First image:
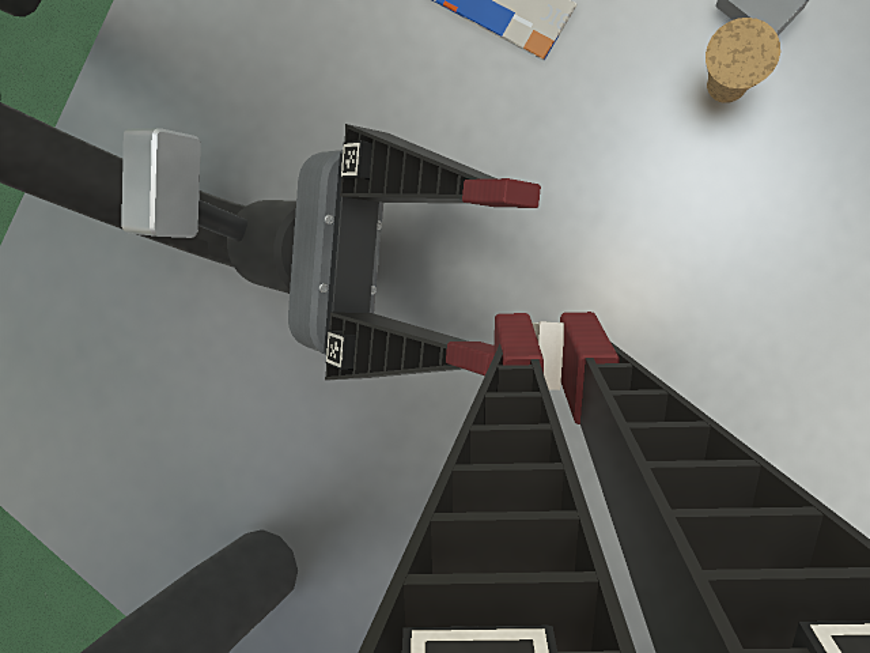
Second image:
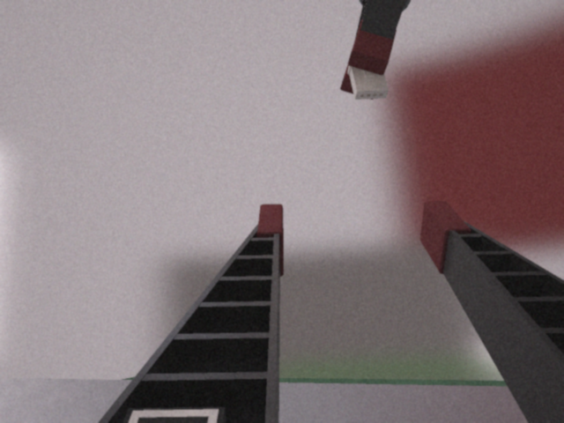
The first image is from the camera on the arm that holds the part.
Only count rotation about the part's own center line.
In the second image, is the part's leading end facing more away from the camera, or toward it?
Toward
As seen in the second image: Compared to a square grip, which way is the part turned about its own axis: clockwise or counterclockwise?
Counterclockwise
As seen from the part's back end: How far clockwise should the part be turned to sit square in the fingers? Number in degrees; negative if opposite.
-4.4
